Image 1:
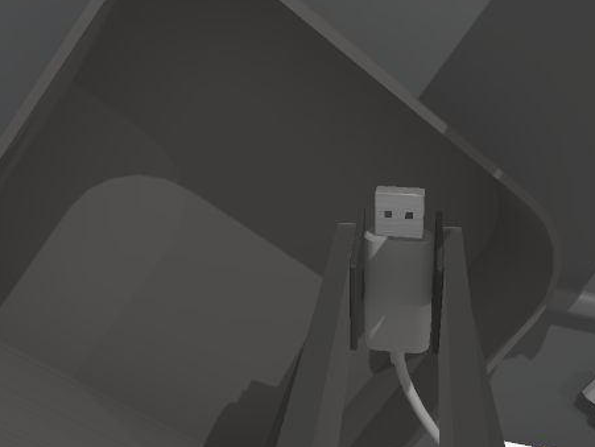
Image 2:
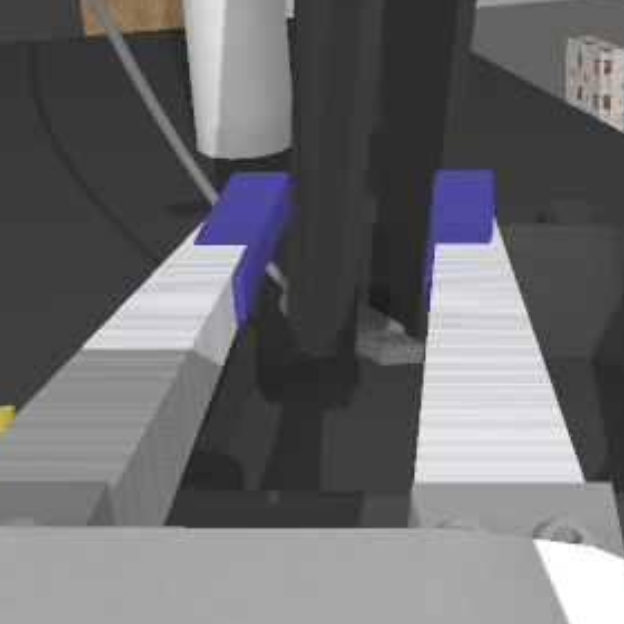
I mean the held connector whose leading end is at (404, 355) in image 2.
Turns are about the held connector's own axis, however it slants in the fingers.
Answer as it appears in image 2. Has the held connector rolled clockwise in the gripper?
Yes
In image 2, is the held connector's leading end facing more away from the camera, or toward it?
Toward
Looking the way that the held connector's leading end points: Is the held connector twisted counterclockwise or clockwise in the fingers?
Counterclockwise
